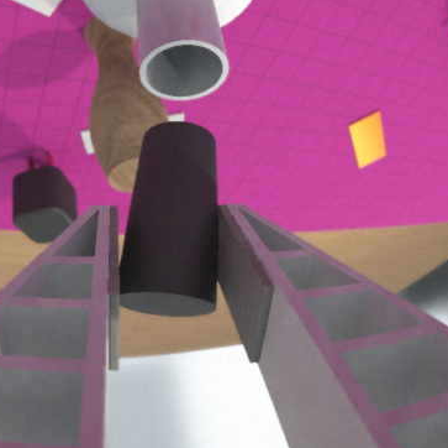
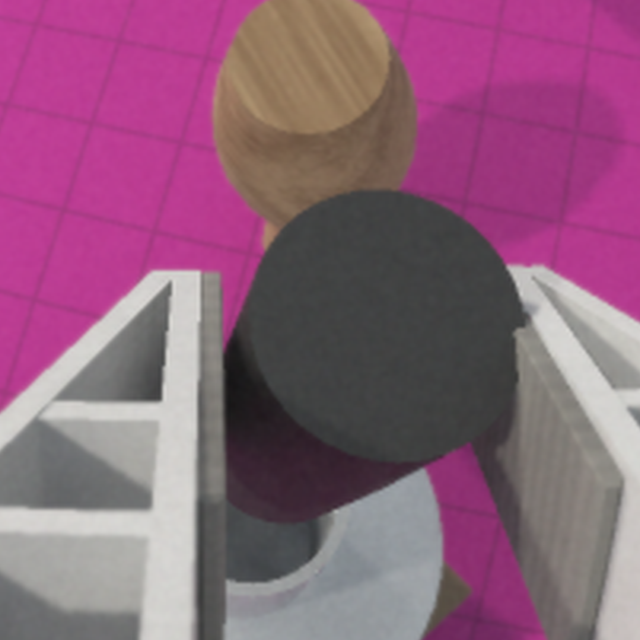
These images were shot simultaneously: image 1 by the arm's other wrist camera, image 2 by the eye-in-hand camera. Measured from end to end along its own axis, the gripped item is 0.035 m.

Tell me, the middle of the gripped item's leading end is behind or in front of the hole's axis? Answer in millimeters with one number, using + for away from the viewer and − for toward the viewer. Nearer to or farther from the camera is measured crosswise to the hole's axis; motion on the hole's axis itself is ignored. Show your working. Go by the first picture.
Tip at [179, 143], hole at [184, 72]
Gap along the axis ≈ 17.8 mm
Pushed straight in, it lands at [172, 79]
Its miss has a component of 5.3 px away from the viewer
Scale that way ≈ 2.82 px/mm
Offset = 5.3 / 2.82 = 1.9 mm
=> 1.9

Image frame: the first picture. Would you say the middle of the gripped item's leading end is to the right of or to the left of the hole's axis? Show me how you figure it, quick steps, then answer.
Tip at [179, 143], hole at [184, 72]
Gap along the axis ≈ 17.8 mm
Pushed straight in, it lands at [172, 79]
Its miss has a component of 12.2 px to the left
Scale that way ≈ 4.27 px/mm
Offset = 12.2 / 4.27 = 2.9 mm
=> Left

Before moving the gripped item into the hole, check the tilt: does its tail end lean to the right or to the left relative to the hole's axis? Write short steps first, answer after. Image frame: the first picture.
Tip at [179, 143]
30 mm back along its center line: [167, 281]
If it were straight, that would be at [190, 282]
The difference has a component of 22.6 px to the left
At about 5.51 px/mm, that's 22.6 / 5.51 = 4.1 mm
Its tail end leans asin(4.1 / 30) = 8° that way, so its tip points to the right
=> Left

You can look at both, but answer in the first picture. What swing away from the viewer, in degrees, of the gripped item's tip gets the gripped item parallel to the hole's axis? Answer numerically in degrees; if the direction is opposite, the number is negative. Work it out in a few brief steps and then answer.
Tip at [179, 143]
30 mm back along its center line: [167, 281]
If it were straight, that would be at [190, 282]
The difference has a component of 1.2 px toward the viewer
At about 1.42 px/mm, that's 1.2 / 1.42 = 0.8 mm
Its tail end leans asin(0.8 / 30) = 2° that way, so its tip points away from the viewer
=> -2
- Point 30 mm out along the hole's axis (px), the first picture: [197, 189]
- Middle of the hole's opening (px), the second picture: [251, 498]
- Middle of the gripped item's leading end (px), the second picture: [284, 439]
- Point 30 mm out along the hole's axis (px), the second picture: [263, 436]
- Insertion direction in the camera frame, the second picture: [0.00, 0.50, 0.87]
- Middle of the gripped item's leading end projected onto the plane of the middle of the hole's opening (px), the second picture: [274, 476]

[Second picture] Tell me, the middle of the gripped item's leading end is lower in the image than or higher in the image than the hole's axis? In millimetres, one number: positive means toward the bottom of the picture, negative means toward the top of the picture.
-2.4

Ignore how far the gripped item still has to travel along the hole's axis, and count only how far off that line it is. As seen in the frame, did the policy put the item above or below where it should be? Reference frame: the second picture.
Above
